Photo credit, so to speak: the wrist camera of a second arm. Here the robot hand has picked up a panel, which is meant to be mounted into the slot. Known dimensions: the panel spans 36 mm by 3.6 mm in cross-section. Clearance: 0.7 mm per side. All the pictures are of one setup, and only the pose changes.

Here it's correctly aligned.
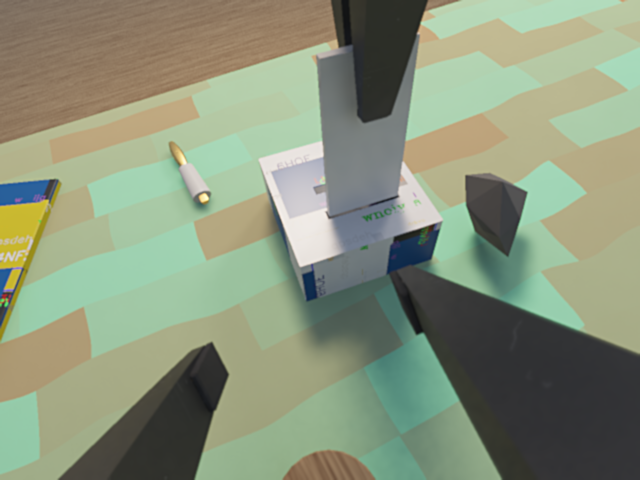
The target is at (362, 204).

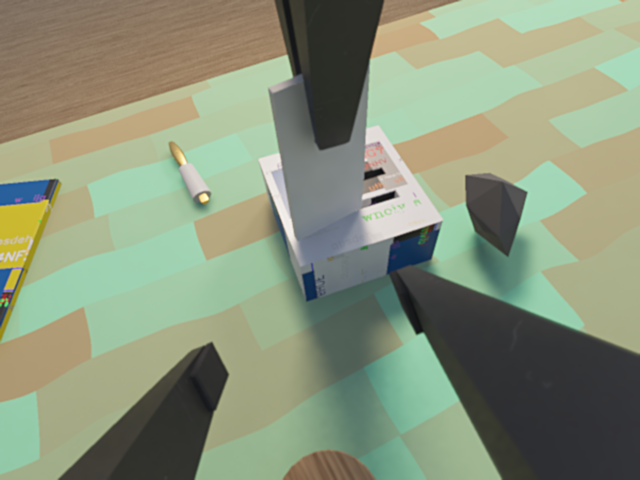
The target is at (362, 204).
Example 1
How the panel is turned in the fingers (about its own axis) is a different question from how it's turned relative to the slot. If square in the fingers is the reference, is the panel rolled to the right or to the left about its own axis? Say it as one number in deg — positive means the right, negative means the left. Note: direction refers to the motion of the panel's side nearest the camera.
12

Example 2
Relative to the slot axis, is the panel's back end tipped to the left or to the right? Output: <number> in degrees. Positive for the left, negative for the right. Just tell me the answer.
-1

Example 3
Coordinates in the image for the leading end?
(328, 221)

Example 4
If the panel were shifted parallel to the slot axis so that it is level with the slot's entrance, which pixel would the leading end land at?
(328, 222)

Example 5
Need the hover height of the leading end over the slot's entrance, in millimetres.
0.4

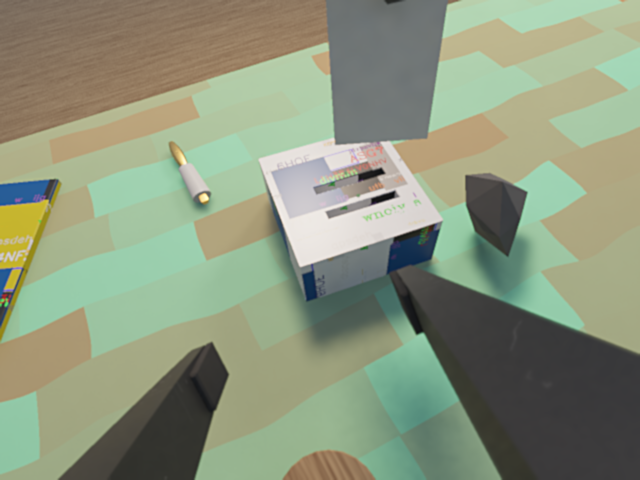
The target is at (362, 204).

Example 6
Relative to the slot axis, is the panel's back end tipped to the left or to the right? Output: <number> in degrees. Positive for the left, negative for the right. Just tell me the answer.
1

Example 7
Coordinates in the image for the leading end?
(380, 139)

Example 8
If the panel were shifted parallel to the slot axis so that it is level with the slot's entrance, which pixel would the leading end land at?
(374, 213)

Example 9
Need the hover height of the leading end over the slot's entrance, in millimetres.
45.1

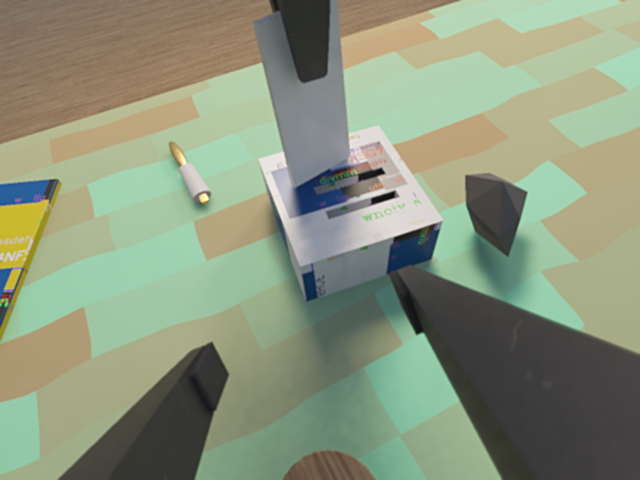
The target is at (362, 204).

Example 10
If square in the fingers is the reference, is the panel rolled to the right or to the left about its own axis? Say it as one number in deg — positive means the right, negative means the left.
16

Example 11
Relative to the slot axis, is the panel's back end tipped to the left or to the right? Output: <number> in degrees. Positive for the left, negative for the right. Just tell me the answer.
4

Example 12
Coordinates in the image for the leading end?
(321, 170)

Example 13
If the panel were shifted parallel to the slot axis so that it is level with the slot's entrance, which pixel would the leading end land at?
(321, 171)

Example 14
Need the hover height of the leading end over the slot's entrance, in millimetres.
0.5

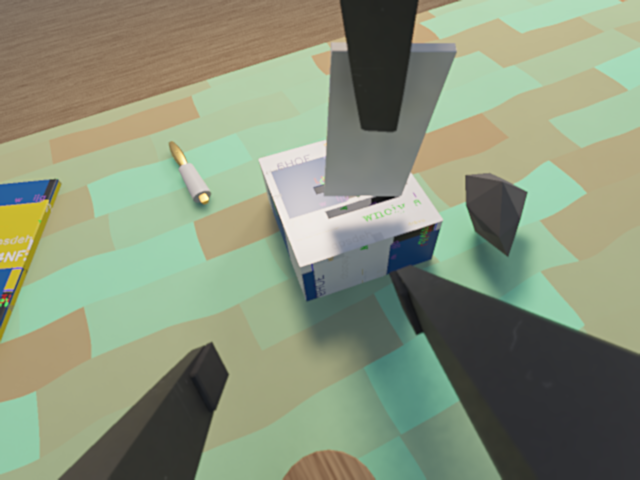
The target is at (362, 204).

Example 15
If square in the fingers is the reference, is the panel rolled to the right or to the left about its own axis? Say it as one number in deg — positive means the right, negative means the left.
14

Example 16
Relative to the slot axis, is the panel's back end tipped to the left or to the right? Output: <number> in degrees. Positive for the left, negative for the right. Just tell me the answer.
-5

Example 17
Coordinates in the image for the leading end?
(362, 192)

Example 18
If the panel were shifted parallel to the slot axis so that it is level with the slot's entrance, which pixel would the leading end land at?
(362, 209)

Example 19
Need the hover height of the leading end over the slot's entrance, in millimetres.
11.8

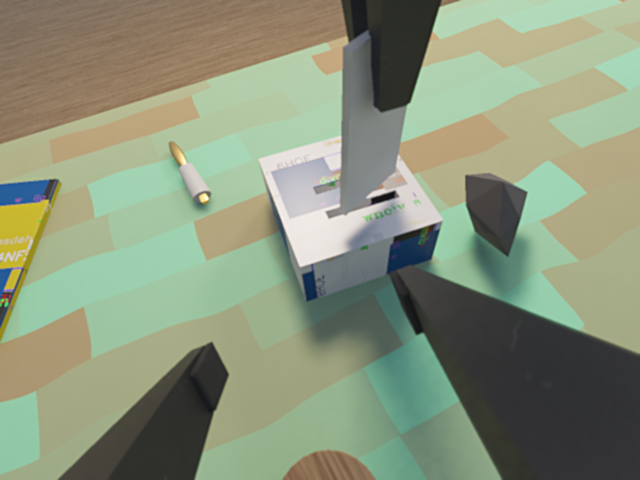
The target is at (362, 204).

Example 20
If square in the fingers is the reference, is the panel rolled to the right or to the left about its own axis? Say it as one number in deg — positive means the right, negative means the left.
27

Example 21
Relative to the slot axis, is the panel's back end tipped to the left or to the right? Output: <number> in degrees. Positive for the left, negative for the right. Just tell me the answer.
-2

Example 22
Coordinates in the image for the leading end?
(368, 191)

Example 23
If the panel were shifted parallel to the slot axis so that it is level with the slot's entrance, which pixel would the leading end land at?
(367, 206)

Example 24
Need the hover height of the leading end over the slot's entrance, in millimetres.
10.4

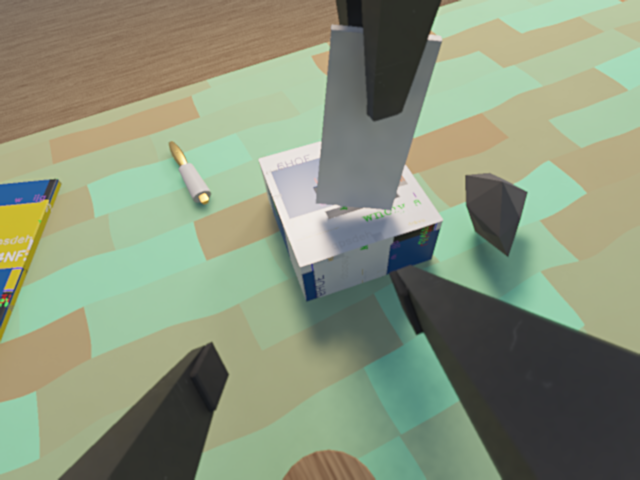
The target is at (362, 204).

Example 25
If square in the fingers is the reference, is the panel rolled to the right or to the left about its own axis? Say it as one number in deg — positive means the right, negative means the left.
-24

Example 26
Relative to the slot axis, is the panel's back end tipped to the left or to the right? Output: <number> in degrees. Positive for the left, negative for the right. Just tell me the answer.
-7

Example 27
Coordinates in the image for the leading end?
(353, 204)

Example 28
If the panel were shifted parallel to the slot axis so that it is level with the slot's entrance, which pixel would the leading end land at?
(353, 211)

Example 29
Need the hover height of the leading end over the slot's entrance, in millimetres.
5.2

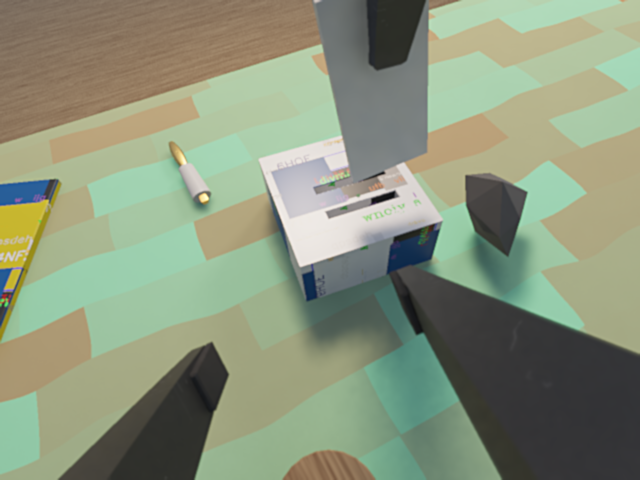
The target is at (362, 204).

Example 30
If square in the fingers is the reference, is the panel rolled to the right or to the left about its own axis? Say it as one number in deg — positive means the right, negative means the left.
0

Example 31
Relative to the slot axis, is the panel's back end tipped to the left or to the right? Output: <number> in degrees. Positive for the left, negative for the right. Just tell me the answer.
8

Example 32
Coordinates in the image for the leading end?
(389, 165)

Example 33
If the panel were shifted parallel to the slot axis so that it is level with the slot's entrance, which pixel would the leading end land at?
(385, 198)

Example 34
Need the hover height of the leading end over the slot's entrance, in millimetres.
21.6
